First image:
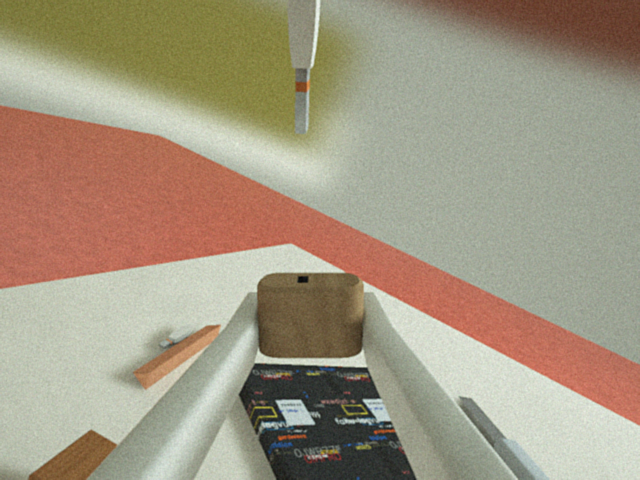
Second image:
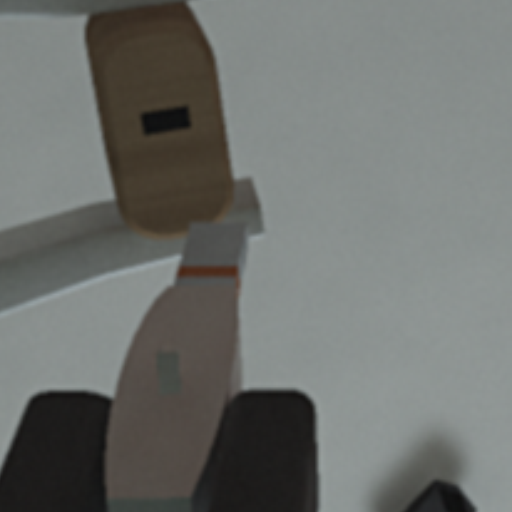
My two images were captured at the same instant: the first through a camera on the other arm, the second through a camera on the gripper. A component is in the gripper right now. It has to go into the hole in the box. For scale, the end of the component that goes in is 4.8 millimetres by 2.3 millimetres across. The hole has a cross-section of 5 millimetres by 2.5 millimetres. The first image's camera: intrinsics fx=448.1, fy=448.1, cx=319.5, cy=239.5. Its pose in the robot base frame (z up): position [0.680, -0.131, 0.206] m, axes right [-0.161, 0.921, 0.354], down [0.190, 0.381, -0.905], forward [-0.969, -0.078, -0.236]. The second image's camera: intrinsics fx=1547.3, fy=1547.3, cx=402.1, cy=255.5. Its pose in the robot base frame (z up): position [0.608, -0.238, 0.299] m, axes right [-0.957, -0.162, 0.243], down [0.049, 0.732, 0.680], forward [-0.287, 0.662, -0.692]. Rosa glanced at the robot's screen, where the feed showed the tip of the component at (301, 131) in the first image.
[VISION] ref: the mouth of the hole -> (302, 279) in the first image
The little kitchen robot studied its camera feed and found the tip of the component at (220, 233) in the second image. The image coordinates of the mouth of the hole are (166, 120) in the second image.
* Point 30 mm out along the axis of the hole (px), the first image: (301, 142)
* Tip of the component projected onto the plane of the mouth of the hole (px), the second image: (175, 118)
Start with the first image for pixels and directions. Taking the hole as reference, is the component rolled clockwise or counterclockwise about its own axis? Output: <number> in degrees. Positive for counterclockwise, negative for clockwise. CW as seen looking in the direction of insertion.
-4
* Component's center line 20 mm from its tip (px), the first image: (303, 25)
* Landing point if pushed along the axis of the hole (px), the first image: (302, 277)
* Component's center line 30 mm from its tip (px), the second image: (173, 428)
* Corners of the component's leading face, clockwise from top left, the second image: (191, 221), (247, 221), (249, 245), (193, 245)
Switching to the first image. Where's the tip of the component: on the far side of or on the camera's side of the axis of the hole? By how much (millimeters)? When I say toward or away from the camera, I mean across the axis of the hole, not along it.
Far side, 1 mm
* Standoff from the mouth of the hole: 32 mm
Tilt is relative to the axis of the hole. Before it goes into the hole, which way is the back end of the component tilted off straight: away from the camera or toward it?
The back end is tilted 15° toward the camera.
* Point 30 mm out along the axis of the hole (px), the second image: (204, 226)
